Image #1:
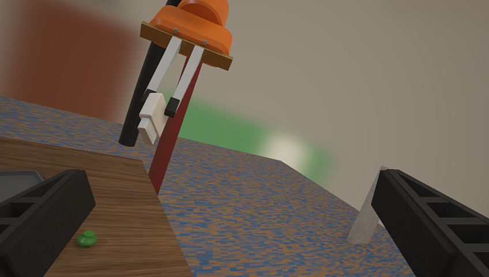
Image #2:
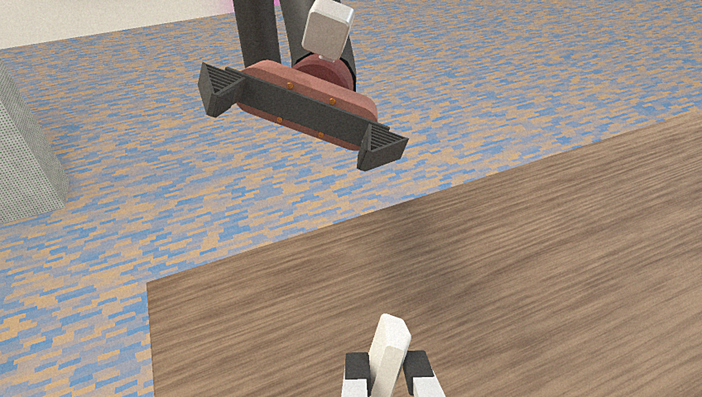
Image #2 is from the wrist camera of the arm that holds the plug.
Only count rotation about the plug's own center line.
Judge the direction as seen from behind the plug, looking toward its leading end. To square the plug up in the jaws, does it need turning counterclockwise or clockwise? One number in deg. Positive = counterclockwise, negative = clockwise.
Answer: 21

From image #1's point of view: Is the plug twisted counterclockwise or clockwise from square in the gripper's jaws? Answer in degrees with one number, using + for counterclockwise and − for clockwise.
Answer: 21
